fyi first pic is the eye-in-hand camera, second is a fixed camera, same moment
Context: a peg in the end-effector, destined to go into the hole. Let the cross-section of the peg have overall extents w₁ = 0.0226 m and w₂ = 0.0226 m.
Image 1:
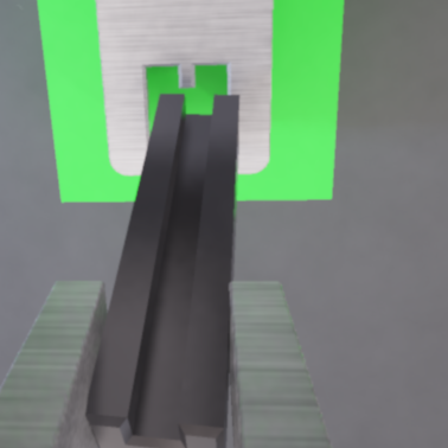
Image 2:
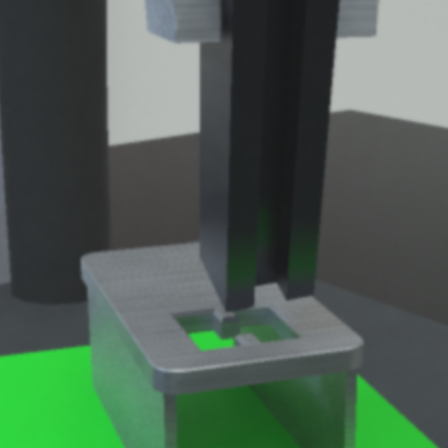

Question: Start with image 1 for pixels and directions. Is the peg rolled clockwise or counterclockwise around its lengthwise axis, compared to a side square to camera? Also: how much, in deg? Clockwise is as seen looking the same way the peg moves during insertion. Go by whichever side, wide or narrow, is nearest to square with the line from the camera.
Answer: 7.8 deg counterclockwise

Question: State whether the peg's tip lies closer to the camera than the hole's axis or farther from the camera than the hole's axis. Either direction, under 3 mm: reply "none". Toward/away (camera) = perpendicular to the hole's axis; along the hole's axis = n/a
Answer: none

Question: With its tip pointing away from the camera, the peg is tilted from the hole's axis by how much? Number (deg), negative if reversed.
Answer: -21.5

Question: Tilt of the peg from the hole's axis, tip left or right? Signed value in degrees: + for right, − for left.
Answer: 3.1

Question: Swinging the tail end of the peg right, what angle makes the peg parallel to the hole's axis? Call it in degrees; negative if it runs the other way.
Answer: 3.1
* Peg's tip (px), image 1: [201, 122]
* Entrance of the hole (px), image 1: [187, 106]
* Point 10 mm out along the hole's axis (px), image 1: [186, 115]
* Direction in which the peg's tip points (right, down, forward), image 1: [0.13, -0.64, 0.76]
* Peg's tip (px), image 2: [255, 279]
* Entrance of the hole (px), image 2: [237, 324]
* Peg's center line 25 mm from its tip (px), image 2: [259, 198]
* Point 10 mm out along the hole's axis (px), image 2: [237, 287]
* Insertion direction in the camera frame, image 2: [-0.01, 0.95, 0.31]
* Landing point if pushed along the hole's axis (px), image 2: [255, 324]
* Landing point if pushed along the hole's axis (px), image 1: [201, 110]

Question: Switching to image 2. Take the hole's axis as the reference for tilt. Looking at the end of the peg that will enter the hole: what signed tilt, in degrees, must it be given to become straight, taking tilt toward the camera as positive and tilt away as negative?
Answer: 21.6°

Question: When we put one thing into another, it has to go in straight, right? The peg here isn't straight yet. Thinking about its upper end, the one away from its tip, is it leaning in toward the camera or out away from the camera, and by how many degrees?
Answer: In toward the camera, 21.6 degrees.

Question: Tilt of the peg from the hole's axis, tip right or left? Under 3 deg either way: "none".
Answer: none

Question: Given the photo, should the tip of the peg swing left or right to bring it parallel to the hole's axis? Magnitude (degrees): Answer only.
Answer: 1.8 deg right
